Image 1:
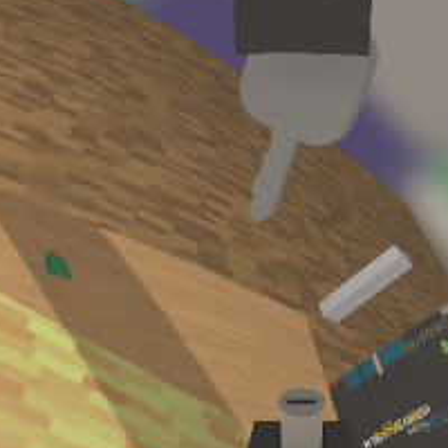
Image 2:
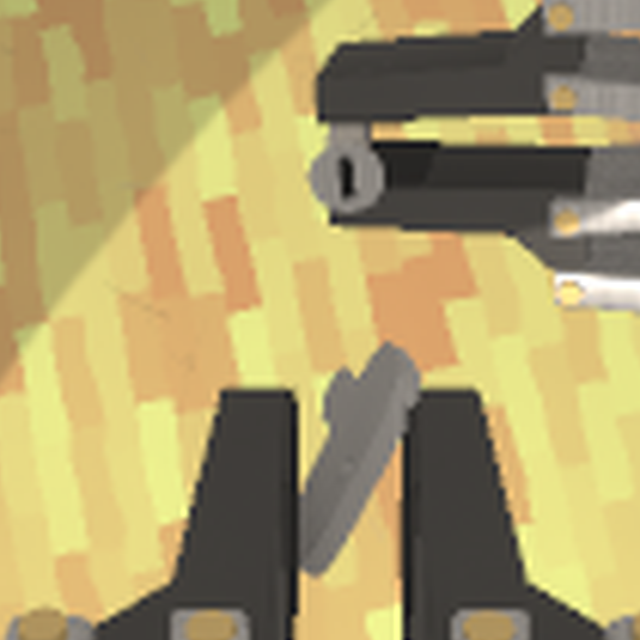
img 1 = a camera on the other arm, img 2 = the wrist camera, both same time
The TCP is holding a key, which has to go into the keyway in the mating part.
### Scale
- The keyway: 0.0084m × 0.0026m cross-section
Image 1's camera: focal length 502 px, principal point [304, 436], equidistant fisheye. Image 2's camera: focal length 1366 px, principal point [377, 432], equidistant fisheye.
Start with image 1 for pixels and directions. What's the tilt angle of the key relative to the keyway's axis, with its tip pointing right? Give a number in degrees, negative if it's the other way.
-17
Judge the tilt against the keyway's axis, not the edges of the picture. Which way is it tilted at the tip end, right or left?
left
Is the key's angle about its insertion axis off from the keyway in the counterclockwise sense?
No.
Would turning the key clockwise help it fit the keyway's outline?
No.
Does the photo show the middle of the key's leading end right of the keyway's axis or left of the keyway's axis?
Left
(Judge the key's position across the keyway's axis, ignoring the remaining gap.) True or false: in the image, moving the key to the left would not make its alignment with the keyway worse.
False
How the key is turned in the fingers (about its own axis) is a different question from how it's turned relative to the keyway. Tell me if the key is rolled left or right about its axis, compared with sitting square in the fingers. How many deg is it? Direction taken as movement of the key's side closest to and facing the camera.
Unclear from this view: probably between 47° left and 15° left. A closer look or another angle would help.
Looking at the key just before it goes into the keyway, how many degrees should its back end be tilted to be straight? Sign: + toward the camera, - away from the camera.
-9°
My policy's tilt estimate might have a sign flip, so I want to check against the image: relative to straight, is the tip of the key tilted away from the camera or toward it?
The tip is tilted away from the camera.
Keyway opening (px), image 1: [301, 401]
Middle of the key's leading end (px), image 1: [256, 218]
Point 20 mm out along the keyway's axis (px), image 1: [301, 343]
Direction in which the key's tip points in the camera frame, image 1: [-0.31, 0.60, 0.74]
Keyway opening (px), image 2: [346, 177]
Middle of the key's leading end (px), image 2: [334, 387]
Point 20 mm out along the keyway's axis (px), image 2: [341, 224]
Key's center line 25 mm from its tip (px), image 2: [345, 431]
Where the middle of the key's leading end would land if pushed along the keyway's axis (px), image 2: [348, 231]
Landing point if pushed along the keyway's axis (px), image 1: [264, 400]
